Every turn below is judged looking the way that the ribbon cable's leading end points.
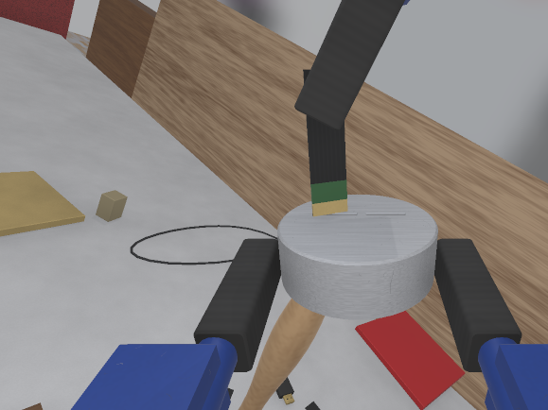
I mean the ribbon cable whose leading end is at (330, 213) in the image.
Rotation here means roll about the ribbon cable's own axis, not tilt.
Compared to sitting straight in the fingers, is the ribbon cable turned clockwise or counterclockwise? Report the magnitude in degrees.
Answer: counterclockwise, 23°
